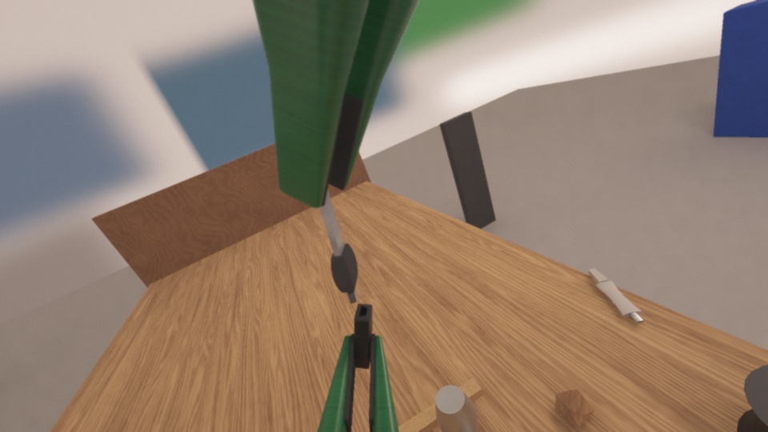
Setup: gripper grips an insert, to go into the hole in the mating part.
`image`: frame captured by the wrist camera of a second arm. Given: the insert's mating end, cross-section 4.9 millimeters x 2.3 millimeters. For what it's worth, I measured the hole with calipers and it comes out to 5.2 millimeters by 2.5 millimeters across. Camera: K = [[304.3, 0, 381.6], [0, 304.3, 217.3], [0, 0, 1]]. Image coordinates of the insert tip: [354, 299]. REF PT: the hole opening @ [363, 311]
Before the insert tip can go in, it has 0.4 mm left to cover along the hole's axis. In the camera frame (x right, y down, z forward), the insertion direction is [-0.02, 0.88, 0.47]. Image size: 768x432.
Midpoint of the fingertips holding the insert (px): [315, 188]
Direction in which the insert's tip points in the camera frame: [0.19, 0.87, 0.45]
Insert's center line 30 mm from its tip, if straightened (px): [352, 228]
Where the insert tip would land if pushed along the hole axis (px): [354, 299]
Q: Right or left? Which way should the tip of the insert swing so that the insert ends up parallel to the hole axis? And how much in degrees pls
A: Left, 12.3°
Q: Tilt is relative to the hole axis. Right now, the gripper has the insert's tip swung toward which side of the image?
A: Right
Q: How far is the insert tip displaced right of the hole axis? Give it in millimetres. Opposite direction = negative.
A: -3.0
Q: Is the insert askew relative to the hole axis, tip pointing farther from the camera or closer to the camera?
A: Closer
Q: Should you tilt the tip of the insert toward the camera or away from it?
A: away
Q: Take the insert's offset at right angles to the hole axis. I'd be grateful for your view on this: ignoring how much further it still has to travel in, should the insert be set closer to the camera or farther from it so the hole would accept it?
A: closer
